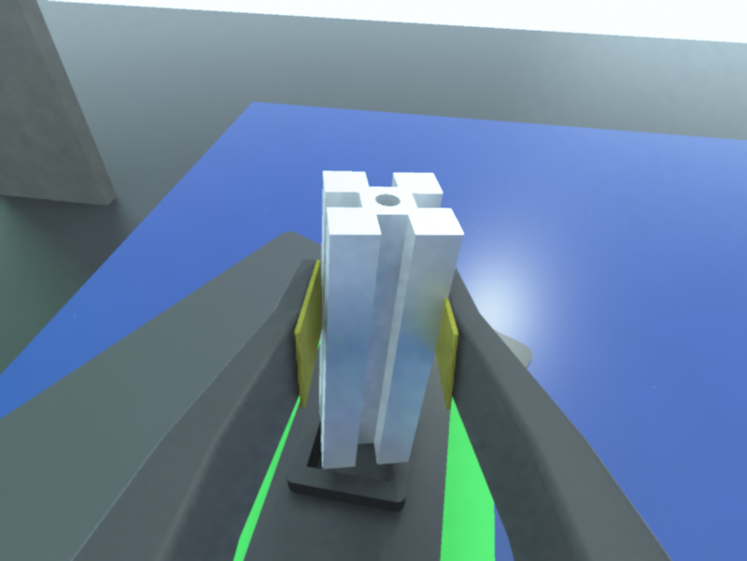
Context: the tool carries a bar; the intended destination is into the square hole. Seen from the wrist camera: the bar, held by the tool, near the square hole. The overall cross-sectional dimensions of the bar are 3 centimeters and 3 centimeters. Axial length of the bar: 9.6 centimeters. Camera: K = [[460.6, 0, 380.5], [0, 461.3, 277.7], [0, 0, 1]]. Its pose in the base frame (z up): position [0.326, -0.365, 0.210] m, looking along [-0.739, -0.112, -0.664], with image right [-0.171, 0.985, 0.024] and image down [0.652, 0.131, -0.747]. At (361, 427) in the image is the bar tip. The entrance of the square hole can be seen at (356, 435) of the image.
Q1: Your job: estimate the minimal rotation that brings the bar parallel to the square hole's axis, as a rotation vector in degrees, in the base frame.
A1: [3, 4, 0]
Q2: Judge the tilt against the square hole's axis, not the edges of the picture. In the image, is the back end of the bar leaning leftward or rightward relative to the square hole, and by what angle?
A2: Rightward, 4°
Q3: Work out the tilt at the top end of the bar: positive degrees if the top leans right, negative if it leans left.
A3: +4°
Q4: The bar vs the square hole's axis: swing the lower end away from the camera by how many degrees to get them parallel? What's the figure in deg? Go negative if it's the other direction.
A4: 3
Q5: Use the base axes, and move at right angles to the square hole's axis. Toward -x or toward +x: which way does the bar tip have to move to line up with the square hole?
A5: -x
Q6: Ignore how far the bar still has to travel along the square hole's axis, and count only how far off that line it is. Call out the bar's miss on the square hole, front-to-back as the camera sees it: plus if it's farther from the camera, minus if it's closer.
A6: -1 mm
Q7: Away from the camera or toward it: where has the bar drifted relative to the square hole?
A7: Toward it
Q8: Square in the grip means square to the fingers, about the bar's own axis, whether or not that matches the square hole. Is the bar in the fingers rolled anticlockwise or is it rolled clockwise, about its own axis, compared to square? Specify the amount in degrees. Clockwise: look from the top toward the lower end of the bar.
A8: anticlockwise, 8 degrees
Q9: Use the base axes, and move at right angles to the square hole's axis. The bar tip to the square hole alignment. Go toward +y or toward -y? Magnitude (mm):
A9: -y, 2 mm
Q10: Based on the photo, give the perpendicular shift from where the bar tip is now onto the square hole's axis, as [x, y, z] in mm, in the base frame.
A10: [-1.0, -2.3, 0.0]
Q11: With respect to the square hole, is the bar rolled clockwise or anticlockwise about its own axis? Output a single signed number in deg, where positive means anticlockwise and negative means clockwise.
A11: 18
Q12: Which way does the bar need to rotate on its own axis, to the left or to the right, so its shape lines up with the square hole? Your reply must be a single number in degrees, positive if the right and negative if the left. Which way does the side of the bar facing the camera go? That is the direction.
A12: -18
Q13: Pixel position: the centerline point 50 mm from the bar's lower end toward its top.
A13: (372, 332)
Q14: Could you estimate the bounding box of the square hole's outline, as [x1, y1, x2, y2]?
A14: [306, 395, 401, 481]
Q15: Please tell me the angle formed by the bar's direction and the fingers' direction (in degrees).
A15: 77 degrees
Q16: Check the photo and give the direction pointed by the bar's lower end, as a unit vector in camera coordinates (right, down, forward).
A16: [-0.09, 0.78, 0.62]
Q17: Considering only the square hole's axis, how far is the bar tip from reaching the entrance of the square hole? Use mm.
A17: 8 mm
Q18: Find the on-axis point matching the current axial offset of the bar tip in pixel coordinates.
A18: (356, 424)
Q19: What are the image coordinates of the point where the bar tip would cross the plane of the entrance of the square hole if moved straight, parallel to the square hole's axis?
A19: (361, 439)
